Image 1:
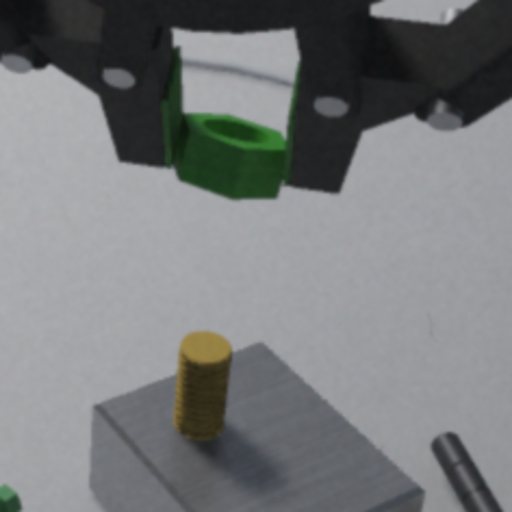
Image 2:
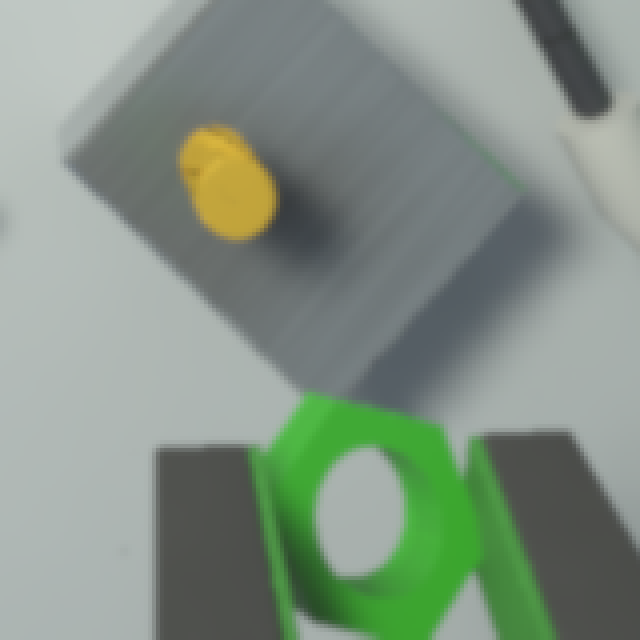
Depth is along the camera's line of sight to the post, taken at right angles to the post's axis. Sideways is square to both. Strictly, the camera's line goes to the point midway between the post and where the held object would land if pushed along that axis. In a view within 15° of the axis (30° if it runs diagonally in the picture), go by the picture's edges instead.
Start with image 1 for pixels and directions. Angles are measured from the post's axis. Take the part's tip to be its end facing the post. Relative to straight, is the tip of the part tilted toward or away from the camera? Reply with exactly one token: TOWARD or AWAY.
TOWARD
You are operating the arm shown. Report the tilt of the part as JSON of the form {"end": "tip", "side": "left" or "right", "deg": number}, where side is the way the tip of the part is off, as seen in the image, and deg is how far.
{"end": "tip", "side": "left", "deg": 9}
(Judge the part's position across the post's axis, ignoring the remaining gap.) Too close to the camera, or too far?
Too close.
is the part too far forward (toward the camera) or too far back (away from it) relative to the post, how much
too far forward, 14 mm
